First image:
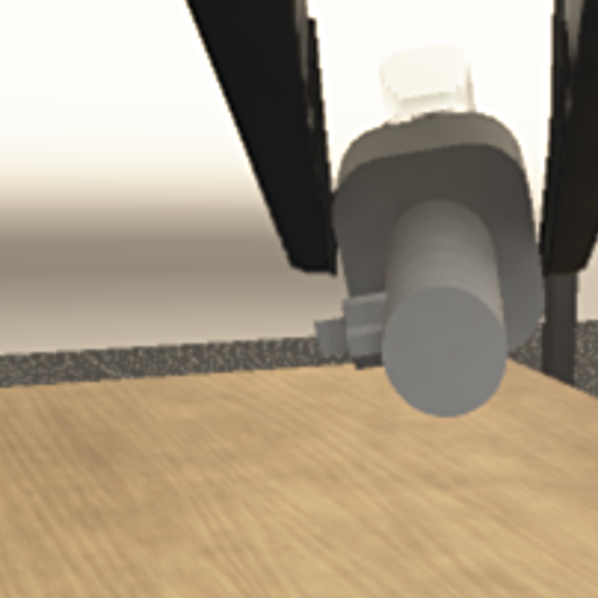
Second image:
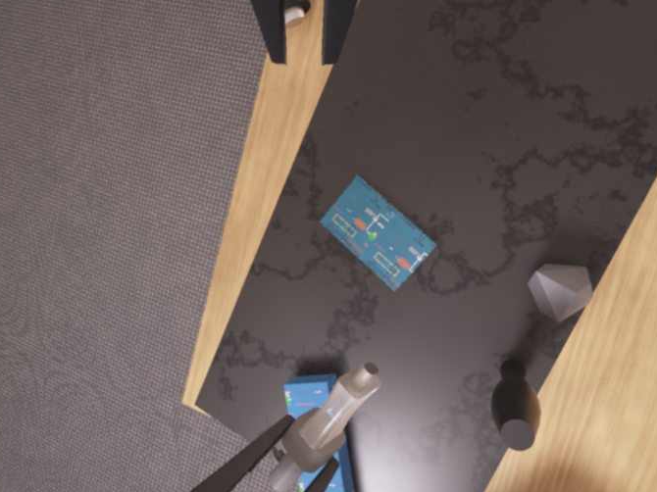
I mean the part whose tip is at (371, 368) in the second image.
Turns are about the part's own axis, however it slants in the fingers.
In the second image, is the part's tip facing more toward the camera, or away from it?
Toward
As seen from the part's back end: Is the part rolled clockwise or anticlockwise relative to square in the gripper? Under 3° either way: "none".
Anticlockwise
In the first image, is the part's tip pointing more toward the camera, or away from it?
Away
